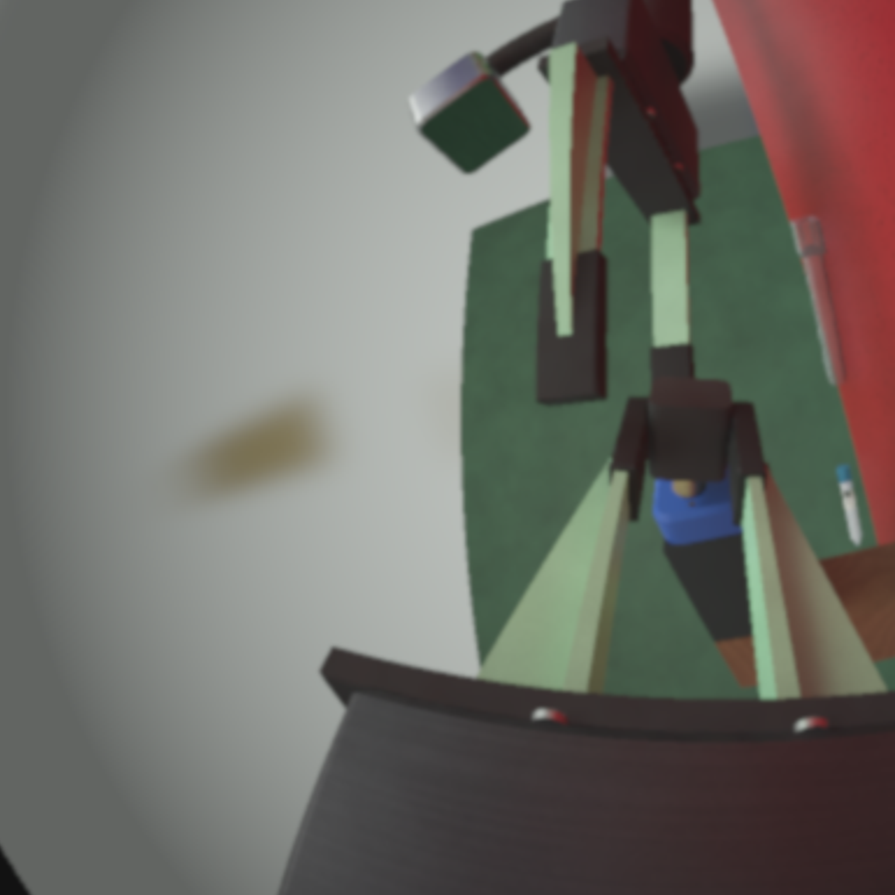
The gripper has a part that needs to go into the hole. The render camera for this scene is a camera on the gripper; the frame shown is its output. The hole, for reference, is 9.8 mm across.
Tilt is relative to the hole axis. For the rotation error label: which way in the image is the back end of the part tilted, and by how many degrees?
Right, 20°
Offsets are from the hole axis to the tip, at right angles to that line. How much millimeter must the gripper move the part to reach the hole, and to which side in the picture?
1.7 mm to the right
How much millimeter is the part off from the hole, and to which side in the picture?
1.7 mm to the left
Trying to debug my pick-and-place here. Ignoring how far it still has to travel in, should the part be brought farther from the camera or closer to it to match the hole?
Farther
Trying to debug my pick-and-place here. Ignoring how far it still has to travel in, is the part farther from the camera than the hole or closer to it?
Closer
